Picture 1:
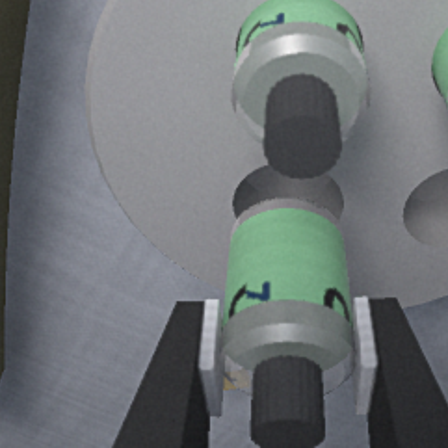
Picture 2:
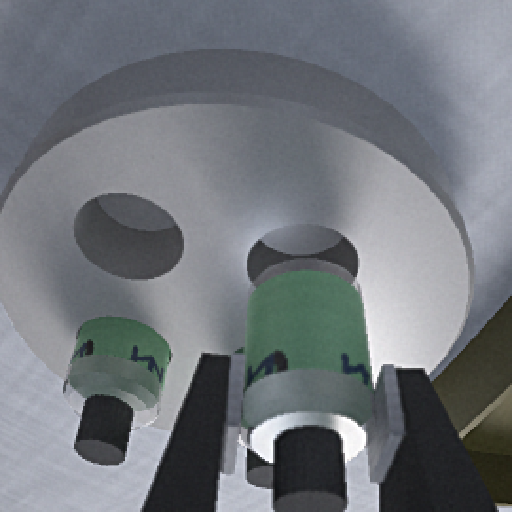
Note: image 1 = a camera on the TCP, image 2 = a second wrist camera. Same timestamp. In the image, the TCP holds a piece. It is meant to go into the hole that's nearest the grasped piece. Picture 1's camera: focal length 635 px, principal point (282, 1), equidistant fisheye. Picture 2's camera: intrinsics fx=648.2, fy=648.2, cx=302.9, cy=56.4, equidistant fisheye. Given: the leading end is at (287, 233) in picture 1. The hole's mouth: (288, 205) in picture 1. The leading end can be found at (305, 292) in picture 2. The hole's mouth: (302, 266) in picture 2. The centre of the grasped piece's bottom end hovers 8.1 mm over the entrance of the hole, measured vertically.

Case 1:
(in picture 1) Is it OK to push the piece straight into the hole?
Yes. It's lined up and straight, so guide it straight in.
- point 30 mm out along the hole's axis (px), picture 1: (287, 314)
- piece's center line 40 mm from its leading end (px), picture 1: (287, 400)
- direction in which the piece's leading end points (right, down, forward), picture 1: [0.00, -0.37, 0.93]
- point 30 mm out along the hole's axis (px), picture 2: (306, 381)
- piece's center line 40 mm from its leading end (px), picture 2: (309, 469)
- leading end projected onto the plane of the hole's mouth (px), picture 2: (304, 265)
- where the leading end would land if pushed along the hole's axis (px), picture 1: (287, 207)
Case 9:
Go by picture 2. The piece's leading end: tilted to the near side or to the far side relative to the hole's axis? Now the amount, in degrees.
near side, 0.2°
